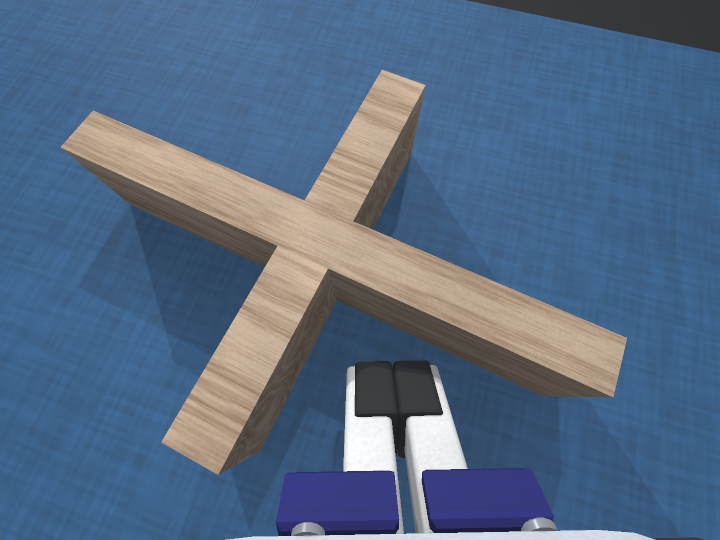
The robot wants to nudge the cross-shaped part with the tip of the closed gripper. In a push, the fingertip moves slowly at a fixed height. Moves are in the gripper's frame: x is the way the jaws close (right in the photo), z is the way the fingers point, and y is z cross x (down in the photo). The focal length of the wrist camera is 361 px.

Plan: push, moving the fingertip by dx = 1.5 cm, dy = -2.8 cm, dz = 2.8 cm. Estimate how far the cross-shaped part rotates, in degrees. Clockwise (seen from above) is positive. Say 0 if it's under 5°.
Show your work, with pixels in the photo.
The push goes from [391, 382] to [433, 254].
In the photo, it goes mostly up.
The center of mass is at [322, 256]. Projected to the push's height, it's at [323, 260].
The push's line passes right of the center of mass.
Pushing up, right of the center of mass, turns it counterclockwise.
Answer: -23

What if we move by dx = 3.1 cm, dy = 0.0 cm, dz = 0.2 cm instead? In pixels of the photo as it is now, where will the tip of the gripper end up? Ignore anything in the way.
[495, 377]

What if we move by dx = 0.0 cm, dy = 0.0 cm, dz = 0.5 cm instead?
[390, 369]

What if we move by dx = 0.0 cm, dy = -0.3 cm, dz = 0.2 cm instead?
[391, 370]

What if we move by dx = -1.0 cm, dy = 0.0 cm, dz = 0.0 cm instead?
[358, 383]
